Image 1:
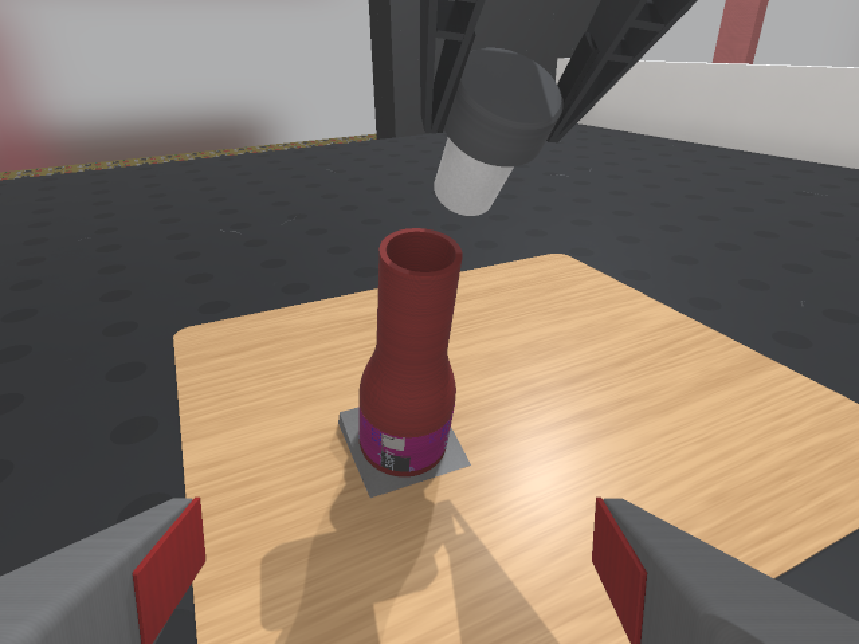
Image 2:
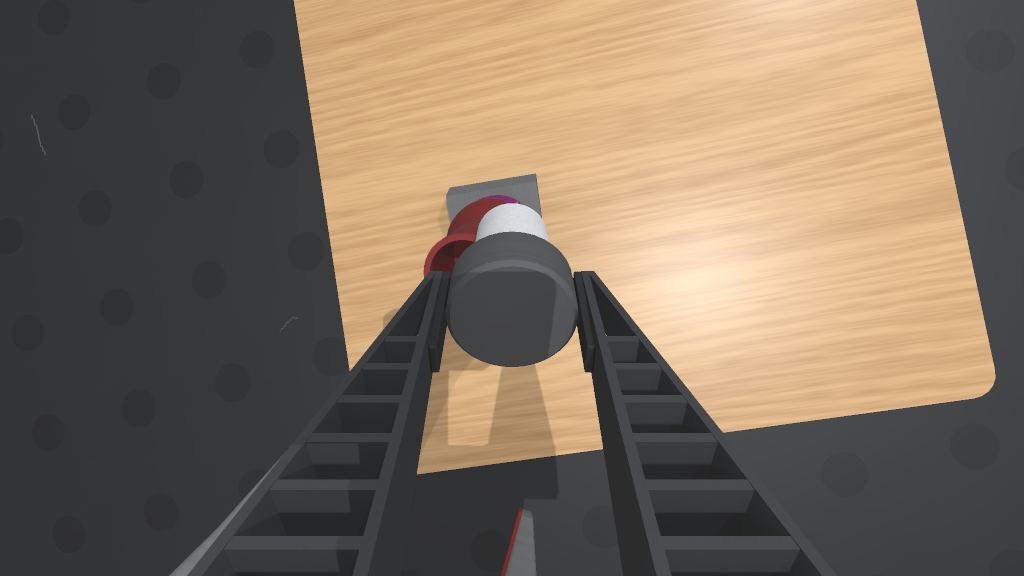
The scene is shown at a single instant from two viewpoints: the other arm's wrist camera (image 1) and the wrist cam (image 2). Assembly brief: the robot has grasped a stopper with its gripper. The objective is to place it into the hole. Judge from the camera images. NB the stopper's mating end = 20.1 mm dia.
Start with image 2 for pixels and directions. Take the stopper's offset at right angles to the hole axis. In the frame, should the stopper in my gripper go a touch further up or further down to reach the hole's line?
down
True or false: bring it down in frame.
True
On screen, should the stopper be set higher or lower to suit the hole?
lower
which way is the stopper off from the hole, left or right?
right
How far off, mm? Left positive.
-15 mm
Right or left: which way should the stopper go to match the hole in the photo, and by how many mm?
Left, 15 mm
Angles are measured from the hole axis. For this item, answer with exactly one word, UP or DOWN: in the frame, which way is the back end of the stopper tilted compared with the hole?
DOWN
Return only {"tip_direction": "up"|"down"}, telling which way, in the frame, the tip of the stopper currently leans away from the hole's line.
{"tip_direction": "up"}
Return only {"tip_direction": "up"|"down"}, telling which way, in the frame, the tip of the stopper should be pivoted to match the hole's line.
{"tip_direction": "down"}
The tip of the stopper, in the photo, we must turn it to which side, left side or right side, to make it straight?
right
